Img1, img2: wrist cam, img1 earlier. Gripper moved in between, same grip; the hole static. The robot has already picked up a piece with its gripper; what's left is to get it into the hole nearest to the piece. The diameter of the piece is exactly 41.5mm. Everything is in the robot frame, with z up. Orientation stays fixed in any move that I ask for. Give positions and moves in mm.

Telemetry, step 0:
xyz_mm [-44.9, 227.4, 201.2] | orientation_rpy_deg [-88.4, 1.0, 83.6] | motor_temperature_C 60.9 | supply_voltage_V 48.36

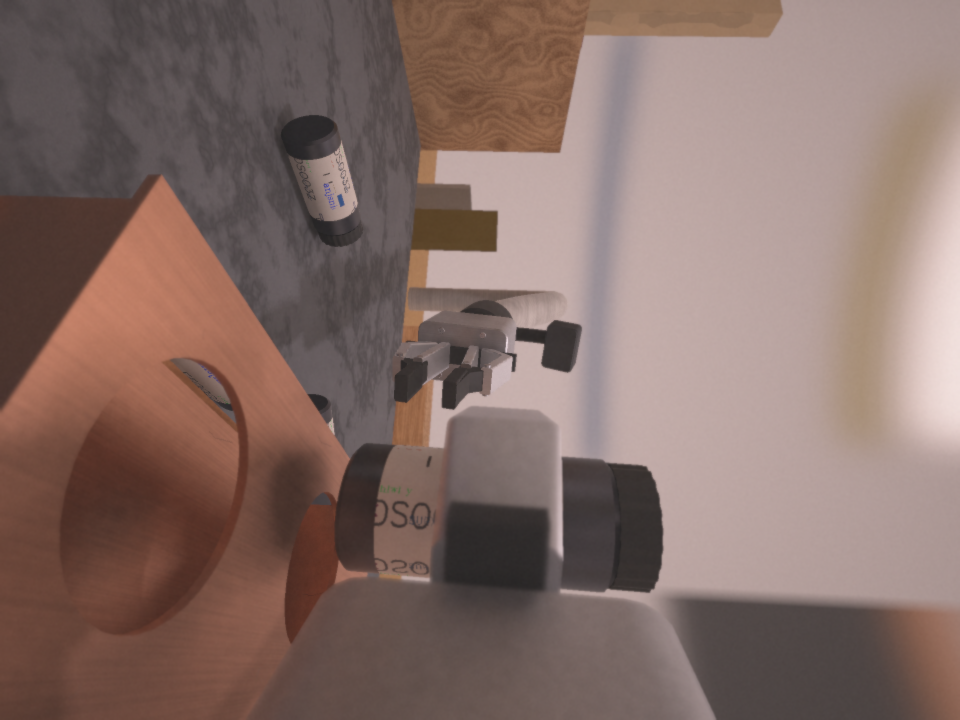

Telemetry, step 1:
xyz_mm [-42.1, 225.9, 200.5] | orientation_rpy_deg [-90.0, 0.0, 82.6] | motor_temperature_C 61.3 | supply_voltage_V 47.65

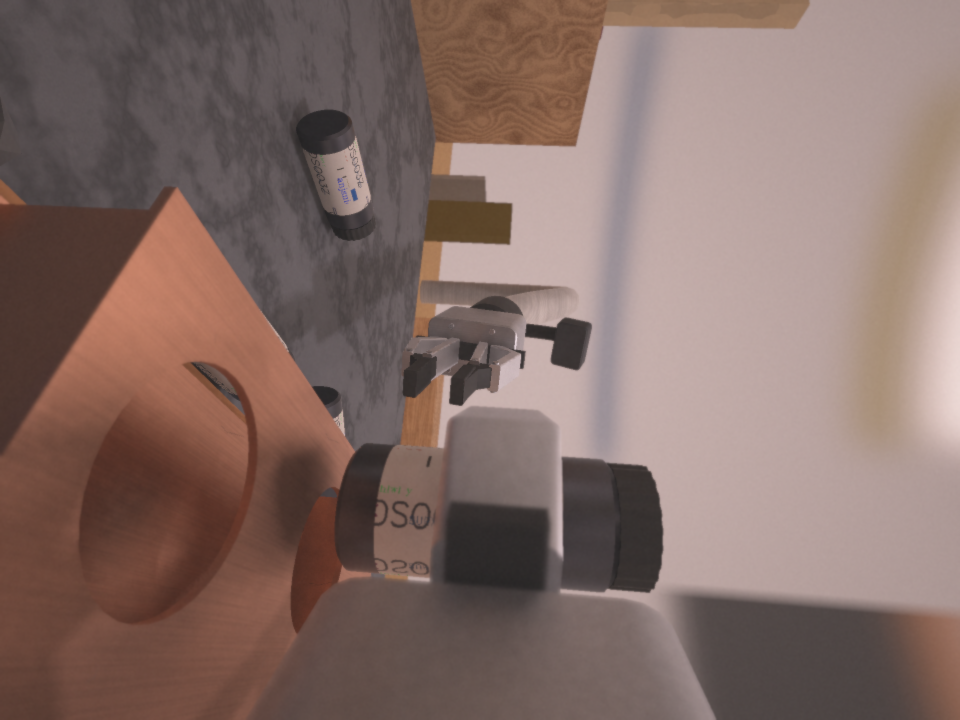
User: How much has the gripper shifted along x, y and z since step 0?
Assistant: [2.8, -1.5, -0.7]
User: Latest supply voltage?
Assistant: 47.65 V
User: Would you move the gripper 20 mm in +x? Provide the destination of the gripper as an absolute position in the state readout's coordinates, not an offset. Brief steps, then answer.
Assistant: Now at [-42.1, 225.9, 200.5]
Move by [20.0, 0.0, 0.0]
x: -42.1 + 20.0 = -22.1
y: 225.9 + 0.0 = 225.9
z: 200.5 + 0.0 = 200.5
Answer: [-22.1, 225.9, 200.5]
